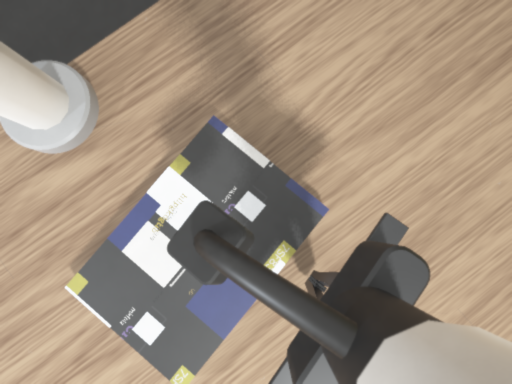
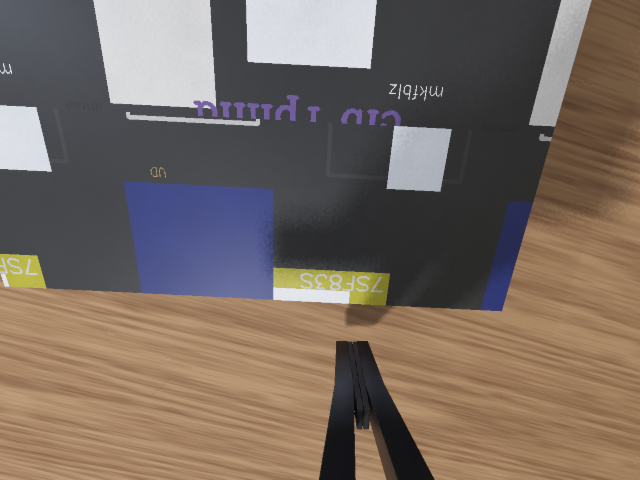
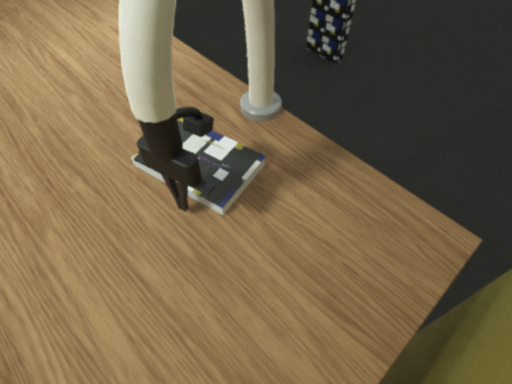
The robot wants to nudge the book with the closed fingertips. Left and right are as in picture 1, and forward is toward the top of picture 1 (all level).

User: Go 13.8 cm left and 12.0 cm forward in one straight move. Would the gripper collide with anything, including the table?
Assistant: Yes
